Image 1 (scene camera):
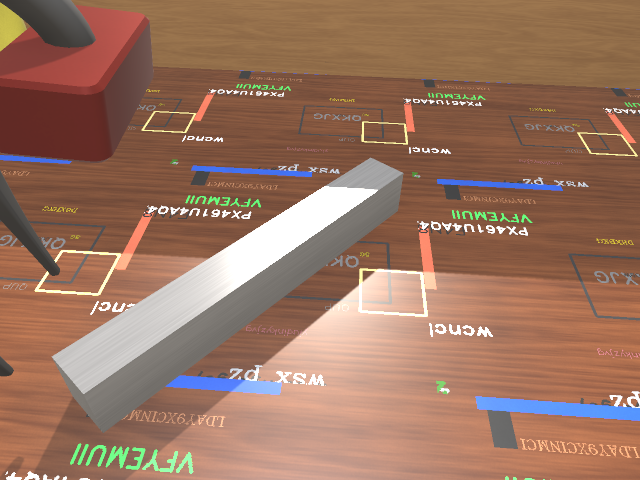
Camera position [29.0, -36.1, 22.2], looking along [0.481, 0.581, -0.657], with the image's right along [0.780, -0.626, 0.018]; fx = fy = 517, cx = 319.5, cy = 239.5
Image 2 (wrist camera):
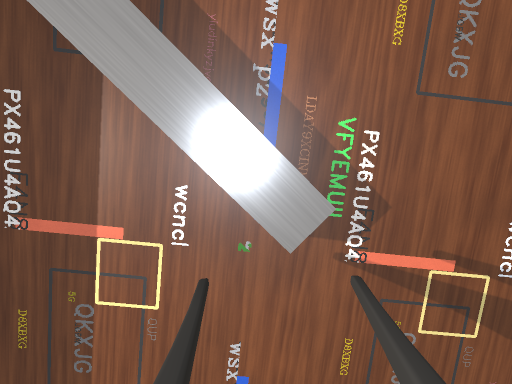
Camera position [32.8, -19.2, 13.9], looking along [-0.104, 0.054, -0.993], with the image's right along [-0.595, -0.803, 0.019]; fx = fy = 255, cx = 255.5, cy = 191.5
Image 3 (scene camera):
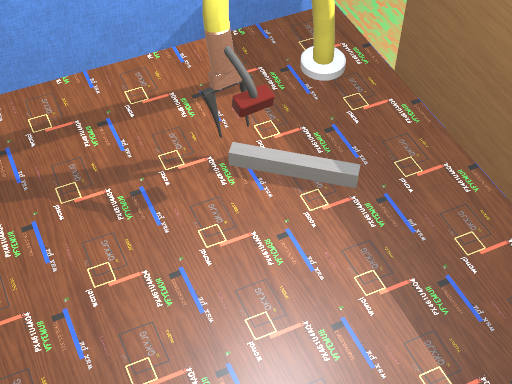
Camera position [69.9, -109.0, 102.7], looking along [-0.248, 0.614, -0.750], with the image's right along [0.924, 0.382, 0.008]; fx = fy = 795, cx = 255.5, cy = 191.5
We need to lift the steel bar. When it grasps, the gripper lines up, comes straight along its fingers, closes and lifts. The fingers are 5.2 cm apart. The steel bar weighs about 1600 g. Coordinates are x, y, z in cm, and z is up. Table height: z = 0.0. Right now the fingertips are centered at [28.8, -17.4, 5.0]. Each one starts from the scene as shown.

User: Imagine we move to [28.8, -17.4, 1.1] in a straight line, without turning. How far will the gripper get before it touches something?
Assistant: All the way

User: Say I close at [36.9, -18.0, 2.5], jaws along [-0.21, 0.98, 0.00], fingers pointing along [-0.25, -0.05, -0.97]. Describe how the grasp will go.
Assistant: It swings in the fingers, since they grip too far from its center of mass.
